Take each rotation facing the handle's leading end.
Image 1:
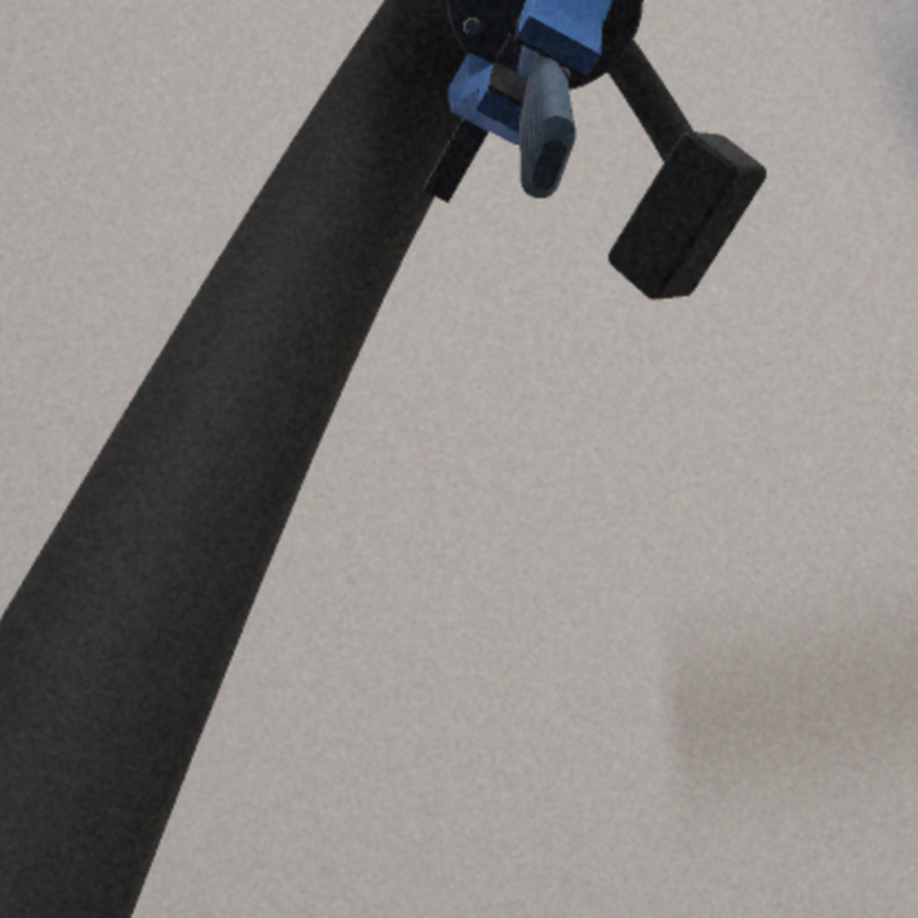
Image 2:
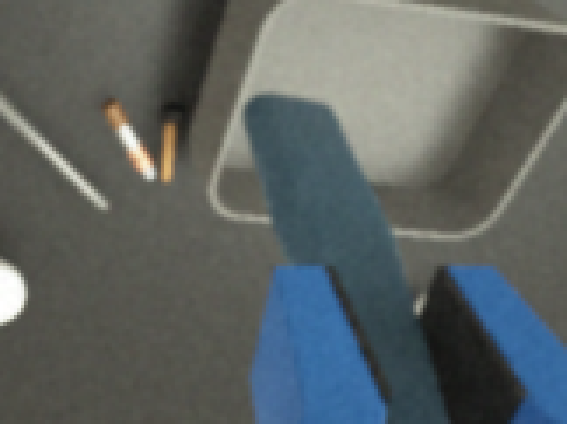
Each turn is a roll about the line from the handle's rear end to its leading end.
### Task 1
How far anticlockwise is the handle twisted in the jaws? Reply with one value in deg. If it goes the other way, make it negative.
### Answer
9.8
